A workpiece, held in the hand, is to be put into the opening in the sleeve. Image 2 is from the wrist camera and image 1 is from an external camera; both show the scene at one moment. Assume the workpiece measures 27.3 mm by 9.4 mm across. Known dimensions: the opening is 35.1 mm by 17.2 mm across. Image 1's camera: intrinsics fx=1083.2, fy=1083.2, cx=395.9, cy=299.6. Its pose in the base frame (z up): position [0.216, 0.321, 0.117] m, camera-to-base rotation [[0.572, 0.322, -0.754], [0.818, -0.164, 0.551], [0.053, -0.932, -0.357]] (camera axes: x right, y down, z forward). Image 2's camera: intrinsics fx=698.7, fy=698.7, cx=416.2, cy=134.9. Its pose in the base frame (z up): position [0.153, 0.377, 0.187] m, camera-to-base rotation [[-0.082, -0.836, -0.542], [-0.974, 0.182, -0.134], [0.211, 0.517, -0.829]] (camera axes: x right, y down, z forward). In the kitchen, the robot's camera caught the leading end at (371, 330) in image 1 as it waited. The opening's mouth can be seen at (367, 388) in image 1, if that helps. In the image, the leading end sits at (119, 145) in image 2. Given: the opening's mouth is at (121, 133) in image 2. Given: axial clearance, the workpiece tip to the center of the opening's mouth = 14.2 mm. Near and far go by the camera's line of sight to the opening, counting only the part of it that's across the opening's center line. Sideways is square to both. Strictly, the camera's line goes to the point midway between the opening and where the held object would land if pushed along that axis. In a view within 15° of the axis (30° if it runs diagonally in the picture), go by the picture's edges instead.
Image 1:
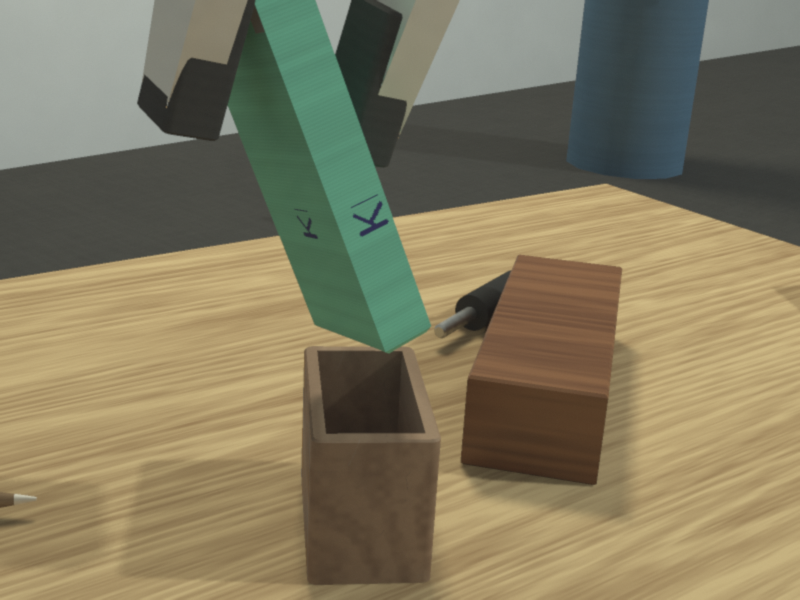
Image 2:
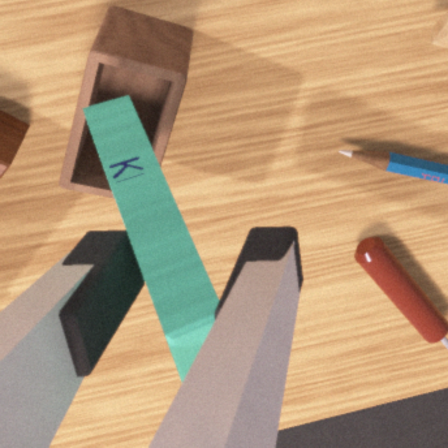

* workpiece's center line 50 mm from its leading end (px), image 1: (268, 57)
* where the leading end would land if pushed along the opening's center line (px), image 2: (128, 114)
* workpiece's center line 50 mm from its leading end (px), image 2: (187, 315)
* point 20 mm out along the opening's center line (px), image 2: (108, 179)
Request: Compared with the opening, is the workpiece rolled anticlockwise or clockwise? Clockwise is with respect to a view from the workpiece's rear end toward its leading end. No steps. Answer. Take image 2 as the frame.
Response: anticlockwise
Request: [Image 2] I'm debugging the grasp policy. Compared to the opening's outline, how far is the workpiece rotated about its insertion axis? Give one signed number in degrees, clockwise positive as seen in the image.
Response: -25°
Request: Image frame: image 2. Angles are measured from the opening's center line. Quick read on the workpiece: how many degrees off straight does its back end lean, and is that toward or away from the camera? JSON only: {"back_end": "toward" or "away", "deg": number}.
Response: {"back_end": "away", "deg": 3}
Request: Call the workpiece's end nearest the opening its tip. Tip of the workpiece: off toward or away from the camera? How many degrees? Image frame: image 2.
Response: Toward, 3°
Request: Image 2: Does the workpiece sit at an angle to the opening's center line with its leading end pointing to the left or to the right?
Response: left
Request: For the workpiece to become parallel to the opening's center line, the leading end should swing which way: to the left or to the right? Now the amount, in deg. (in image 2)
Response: right, 22°
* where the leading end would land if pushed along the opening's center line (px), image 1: (368, 402)
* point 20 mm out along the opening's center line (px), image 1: (372, 288)
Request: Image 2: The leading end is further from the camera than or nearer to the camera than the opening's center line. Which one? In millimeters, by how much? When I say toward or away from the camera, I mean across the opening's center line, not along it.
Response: nearer, 5.8 mm
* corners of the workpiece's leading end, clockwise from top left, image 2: (86, 107), (124, 97), (148, 178), (115, 189)
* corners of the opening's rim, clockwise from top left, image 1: (317, 350), (402, 350), (425, 433), (325, 433)
